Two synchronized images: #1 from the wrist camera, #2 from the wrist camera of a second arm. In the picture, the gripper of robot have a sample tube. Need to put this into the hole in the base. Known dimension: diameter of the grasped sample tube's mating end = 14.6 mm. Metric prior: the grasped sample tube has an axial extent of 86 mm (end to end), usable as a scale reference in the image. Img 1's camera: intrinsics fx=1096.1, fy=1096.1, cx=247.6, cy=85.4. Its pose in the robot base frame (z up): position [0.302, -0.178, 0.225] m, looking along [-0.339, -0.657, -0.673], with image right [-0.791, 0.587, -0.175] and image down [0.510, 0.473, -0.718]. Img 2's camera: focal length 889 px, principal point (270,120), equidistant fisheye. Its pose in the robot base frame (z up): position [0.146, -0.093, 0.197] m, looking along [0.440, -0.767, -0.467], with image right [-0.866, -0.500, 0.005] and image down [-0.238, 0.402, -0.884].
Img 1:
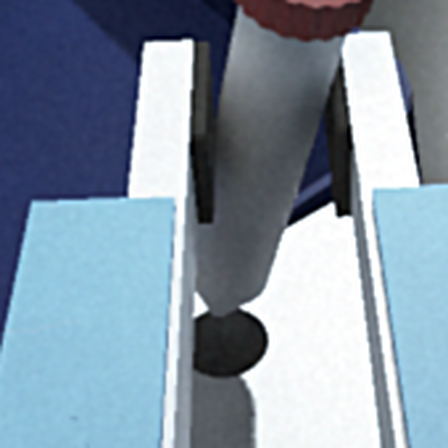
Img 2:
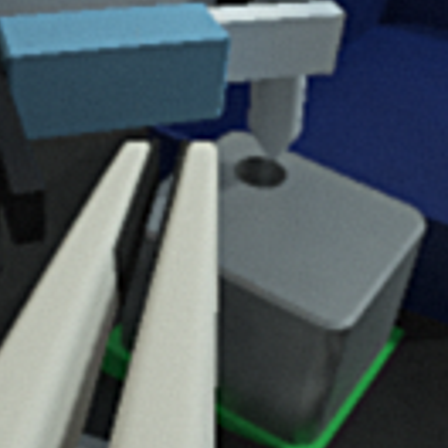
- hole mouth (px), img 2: (260,172)
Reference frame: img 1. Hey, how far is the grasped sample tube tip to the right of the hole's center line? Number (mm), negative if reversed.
-0.6
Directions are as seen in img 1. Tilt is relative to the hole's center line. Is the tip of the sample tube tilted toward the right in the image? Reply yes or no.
no
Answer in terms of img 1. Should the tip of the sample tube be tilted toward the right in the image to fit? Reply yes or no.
yes
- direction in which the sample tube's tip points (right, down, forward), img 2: [-0.05, 0.68, 0.73]
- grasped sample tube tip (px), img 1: (218,307)
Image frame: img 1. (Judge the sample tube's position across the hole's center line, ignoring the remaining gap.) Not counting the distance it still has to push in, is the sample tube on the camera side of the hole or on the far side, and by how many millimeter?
On the far side, 3.8 mm.
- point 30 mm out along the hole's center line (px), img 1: (213,222)
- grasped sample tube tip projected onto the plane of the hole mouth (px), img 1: (219,325)
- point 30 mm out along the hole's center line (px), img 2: (275,86)
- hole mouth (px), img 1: (224,341)
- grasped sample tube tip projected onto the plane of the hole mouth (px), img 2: (270,168)
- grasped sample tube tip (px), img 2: (272,155)
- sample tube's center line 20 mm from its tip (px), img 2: (276,109)
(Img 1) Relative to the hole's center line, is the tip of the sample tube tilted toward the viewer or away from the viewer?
away
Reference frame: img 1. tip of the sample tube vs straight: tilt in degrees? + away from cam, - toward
+12°
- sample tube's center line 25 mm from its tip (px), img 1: (238,230)
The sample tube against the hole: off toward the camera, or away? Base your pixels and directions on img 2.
away
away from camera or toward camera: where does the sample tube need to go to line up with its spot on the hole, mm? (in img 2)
toward camera, 2.6 mm
